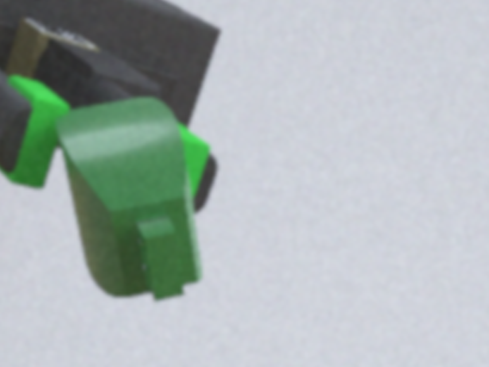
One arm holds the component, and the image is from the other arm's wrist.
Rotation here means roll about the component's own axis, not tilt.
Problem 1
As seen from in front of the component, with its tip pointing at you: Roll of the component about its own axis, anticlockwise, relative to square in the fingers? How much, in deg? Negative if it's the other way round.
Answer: 30

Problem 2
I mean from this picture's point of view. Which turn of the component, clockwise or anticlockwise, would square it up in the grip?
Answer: Clockwise

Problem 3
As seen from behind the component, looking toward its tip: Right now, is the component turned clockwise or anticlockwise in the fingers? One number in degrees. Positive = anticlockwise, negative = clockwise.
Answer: -30

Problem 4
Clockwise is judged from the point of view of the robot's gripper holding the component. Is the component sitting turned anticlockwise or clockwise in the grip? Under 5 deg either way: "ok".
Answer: Clockwise
